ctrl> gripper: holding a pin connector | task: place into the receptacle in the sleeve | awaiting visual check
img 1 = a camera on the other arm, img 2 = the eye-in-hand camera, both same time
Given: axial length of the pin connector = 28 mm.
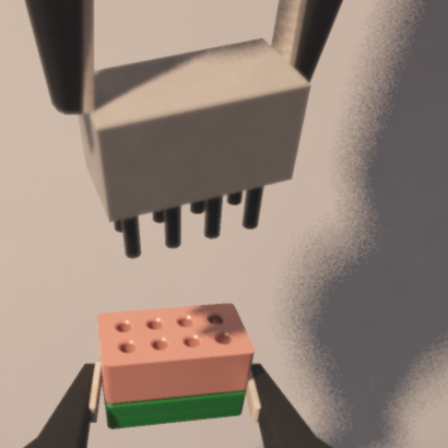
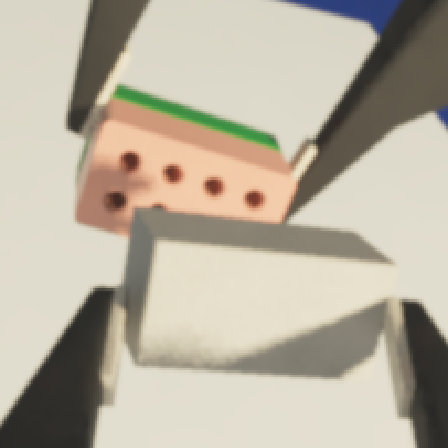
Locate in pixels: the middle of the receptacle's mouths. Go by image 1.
[173, 332]

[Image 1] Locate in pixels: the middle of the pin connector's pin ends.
[185, 225]

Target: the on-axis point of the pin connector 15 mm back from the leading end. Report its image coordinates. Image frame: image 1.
[186, 155]

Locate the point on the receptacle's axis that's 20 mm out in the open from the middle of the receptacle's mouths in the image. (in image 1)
[177, 262]

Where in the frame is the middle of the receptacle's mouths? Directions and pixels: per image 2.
[185, 201]

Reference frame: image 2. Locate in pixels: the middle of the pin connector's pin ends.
[216, 250]

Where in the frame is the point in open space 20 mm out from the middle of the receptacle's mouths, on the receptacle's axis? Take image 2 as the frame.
[193, 250]

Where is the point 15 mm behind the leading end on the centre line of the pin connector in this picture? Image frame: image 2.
[242, 282]

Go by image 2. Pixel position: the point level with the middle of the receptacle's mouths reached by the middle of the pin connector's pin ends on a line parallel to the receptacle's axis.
[198, 169]

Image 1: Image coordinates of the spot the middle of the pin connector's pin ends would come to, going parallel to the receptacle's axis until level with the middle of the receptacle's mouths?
[177, 349]

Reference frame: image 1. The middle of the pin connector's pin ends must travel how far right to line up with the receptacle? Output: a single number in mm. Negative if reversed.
-1.3

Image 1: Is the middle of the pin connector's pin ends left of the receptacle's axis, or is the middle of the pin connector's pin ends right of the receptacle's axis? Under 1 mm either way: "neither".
Right

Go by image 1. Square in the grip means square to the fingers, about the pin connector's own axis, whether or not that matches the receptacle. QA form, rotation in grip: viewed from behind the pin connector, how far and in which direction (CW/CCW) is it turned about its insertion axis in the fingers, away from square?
8° CW

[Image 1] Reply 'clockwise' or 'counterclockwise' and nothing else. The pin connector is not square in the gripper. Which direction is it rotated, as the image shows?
clockwise

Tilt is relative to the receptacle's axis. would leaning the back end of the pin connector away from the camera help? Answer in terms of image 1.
yes

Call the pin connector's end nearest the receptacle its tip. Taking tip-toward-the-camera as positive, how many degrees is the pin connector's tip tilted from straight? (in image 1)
-12 degrees

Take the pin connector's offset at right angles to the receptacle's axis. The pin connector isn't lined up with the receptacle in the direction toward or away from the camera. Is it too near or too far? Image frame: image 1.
Too near

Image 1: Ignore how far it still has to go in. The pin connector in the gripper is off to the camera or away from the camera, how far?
To the camera, 6.6 mm.

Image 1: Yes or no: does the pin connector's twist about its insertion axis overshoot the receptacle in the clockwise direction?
No
